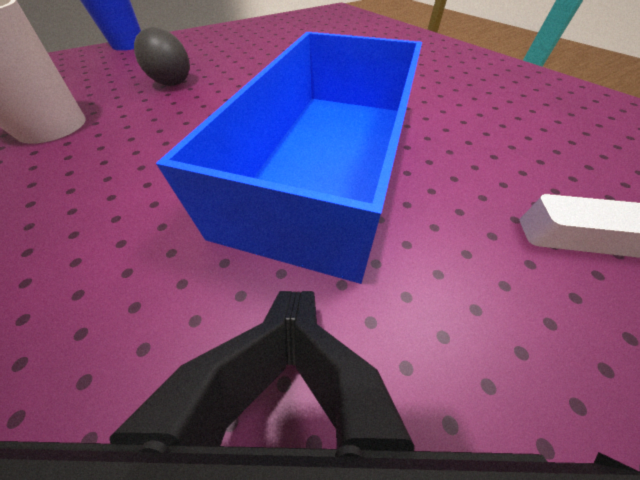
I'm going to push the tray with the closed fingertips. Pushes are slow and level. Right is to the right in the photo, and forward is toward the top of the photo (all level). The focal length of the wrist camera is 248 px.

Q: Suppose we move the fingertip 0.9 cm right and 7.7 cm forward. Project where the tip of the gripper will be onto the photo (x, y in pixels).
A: [317, 195]

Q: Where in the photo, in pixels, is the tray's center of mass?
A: [327, 138]

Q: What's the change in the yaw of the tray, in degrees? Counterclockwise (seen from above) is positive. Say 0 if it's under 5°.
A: 0
